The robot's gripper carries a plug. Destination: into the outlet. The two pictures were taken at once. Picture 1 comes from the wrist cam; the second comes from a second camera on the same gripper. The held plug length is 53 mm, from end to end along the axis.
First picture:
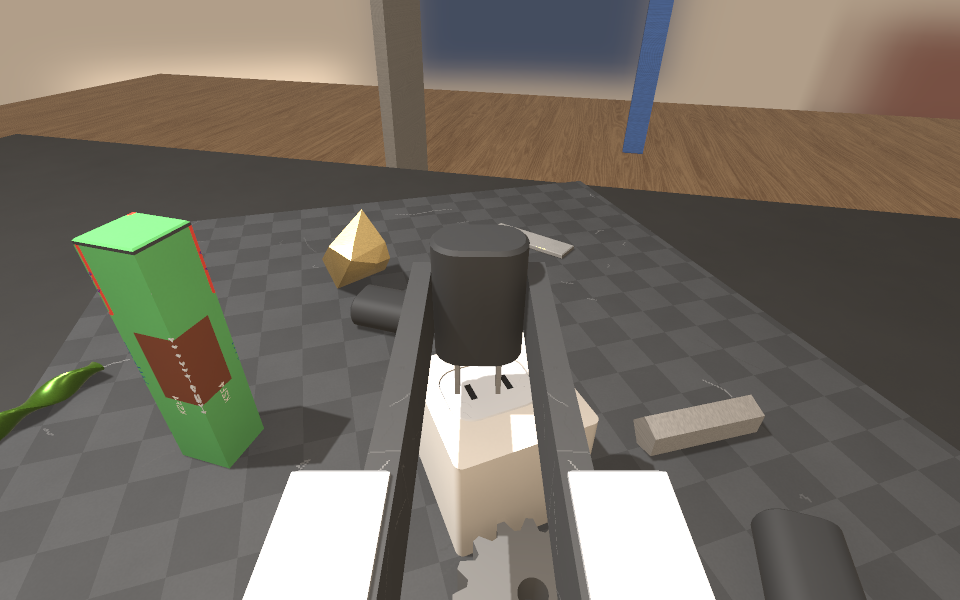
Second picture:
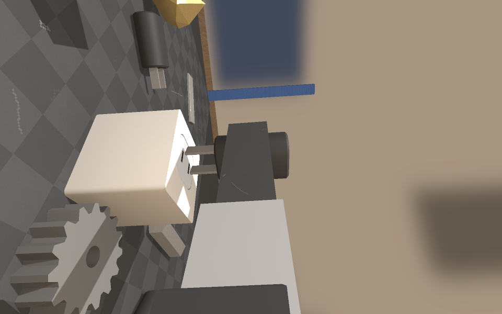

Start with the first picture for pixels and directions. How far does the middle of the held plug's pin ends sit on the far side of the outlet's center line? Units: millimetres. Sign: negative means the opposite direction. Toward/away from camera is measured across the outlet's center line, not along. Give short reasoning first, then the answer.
The first picture: tip at (477, 387), outlet at (488, 386)
The second picture: tip at (188, 160), outlet at (185, 162)
Let g be the gap along the axis, d the offset away from the first picture's camera, and s the offset to the right in the first picture
s ≈ -3.5 mm
In the first picture it looks -0.4 mm out along the axis: 0.72 g + 0.7 d + 0.01 s = -0.4
In the second picture it looks 1.5 mm out along the axis: 0.96 g + 0.24 d + 0.16 s = 1.5
Solving: g = 3.1 mm, d = -3.7 mm
=> -3.7
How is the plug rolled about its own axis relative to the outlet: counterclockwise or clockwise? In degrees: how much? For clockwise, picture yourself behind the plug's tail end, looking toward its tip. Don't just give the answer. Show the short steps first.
Across its tip, its midline runs from (455, 387) to (499, 387)
Matched to the outlet, that would run from (456, 393) to (497, 381)
So it's rolled about 23° clockwise
=> clockwise, 23°
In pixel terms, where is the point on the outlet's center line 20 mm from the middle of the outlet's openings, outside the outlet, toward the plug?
(490, 339)
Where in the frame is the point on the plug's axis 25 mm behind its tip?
(478, 325)
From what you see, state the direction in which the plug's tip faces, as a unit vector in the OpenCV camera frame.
[-0.01, 0.83, 0.56]
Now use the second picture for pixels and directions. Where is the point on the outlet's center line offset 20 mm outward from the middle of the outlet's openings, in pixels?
(221, 160)
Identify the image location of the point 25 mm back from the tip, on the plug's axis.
(234, 158)
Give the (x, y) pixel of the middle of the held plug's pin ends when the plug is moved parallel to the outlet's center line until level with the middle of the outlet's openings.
(182, 161)
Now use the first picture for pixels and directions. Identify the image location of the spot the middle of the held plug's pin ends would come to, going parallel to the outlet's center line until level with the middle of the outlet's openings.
(477, 394)
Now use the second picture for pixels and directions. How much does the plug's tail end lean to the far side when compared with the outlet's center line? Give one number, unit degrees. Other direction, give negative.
0
